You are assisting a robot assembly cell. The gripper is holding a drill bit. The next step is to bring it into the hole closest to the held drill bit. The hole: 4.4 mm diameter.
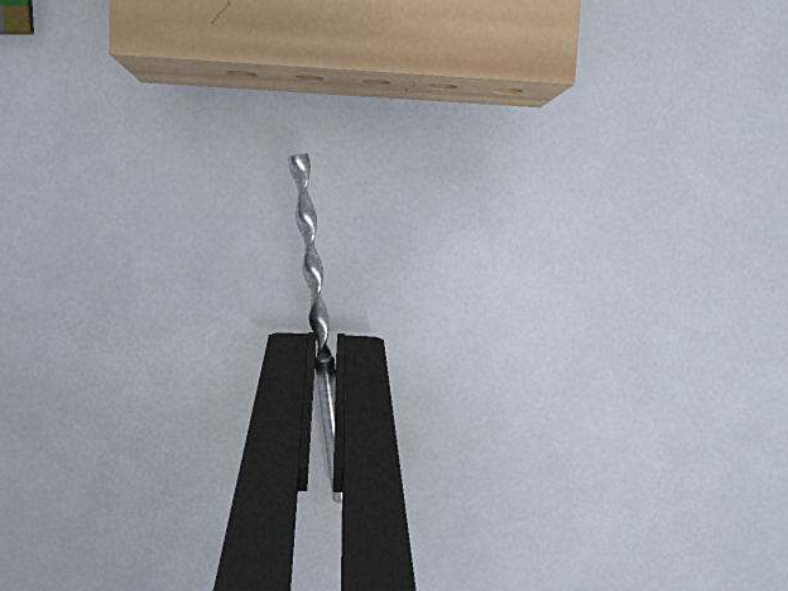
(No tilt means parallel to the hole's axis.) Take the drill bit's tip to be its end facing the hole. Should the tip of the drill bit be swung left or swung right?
It should be swung right.

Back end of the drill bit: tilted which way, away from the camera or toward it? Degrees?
Away from the camera, 12°

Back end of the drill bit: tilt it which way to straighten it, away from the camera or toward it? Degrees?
Toward the camera, 12°

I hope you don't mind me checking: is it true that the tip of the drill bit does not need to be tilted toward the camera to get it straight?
Yes

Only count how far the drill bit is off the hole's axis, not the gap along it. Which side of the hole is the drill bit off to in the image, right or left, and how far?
Left, 1.3 mm

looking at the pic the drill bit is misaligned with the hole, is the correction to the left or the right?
to the right

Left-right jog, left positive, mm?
-1.3 mm
